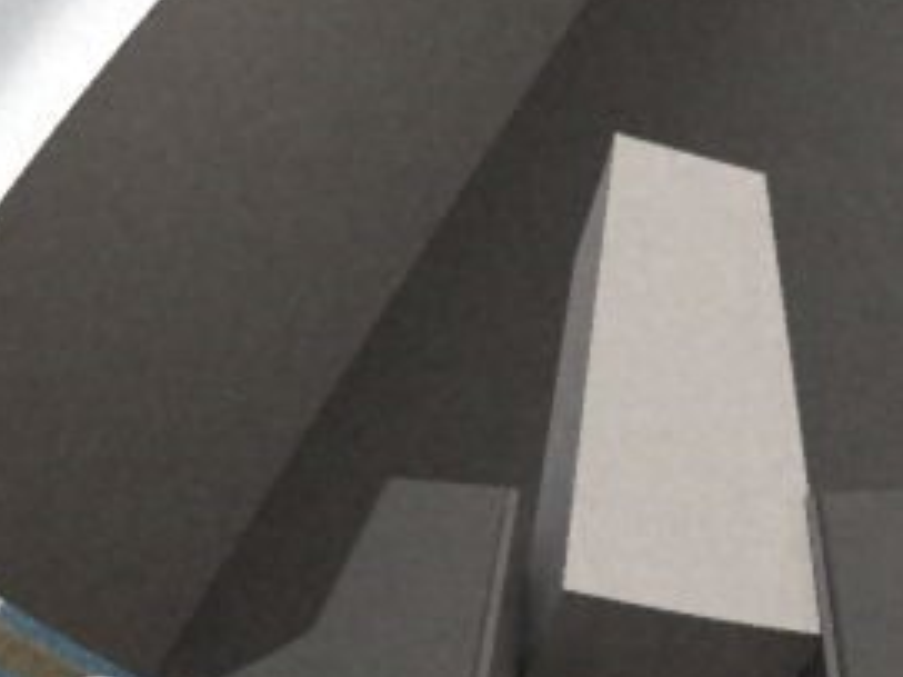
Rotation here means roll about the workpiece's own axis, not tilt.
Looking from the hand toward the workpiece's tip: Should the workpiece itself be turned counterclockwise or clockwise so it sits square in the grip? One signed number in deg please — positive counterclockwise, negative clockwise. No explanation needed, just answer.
16
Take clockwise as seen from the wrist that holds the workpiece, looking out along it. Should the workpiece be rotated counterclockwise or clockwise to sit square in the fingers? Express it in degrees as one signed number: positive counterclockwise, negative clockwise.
16
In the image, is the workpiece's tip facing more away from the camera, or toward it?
Away
